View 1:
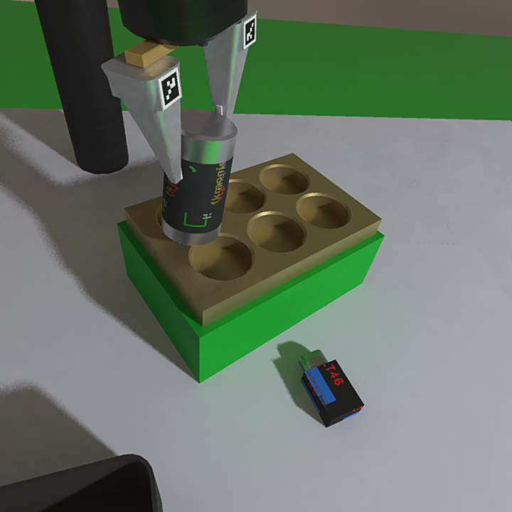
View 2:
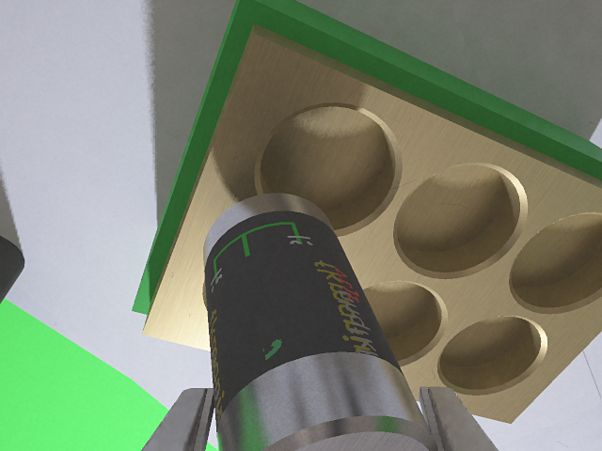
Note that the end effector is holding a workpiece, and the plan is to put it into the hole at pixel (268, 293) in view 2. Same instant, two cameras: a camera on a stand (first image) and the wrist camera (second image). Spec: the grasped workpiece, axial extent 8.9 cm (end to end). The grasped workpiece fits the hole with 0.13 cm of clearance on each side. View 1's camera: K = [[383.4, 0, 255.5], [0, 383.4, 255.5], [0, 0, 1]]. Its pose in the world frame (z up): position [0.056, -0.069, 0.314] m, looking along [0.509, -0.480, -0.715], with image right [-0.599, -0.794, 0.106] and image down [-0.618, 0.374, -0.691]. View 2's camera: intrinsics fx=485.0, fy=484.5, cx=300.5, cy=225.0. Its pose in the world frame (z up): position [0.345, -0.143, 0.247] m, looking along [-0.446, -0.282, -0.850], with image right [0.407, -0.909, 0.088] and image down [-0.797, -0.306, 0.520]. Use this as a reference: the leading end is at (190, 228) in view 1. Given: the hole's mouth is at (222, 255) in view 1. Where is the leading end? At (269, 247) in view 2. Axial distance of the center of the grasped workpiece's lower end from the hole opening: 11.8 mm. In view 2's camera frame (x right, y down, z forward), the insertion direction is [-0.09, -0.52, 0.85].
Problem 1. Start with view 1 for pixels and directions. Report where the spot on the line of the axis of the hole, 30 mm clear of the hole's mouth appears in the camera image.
(223, 227)
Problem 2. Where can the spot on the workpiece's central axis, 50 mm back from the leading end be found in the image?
(197, 173)
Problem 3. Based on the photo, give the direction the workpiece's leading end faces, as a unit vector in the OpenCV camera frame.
[-0.20, 0.74, 0.64]
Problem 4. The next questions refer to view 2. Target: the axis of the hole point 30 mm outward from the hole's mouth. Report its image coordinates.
(271, 347)
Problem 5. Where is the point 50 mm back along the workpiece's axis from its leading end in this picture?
(298, 354)
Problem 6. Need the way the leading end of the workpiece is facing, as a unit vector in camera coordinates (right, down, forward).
[-0.21, -0.54, 0.81]
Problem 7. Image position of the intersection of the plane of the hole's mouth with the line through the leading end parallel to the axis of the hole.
(268, 229)
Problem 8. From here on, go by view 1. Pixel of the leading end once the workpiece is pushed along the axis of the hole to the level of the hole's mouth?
(191, 239)
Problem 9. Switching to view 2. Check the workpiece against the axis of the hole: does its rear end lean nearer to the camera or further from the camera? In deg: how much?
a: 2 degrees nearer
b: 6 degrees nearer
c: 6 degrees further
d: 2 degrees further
d
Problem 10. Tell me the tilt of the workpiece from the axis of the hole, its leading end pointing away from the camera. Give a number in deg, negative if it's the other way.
-2
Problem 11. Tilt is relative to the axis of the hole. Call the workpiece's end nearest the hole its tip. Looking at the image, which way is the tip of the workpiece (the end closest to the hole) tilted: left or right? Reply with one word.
left
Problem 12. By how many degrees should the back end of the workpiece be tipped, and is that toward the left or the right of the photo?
7°, toward the left.
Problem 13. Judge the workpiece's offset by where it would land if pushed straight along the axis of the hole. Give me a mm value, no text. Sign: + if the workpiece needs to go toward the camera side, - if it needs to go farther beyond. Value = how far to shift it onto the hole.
-30.8
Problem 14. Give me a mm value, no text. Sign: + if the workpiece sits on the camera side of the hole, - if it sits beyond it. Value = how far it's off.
30.8
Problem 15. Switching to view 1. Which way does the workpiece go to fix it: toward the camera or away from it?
Toward the camera, 17.8 mm.
